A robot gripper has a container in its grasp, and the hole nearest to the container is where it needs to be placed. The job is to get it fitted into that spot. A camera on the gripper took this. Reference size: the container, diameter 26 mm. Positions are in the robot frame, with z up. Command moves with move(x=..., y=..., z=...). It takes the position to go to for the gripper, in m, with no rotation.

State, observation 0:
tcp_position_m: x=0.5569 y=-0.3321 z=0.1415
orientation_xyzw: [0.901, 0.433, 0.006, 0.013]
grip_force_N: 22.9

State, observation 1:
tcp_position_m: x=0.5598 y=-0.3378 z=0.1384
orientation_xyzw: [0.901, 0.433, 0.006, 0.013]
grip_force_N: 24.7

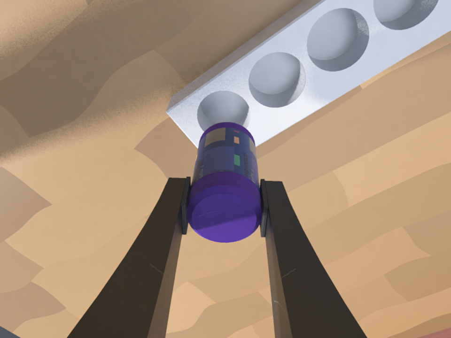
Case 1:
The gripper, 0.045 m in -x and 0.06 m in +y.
move(x=0.5148, y=-0.2778, z=0.1384)

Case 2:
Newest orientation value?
[0.901, 0.433, 0.006, 0.013]
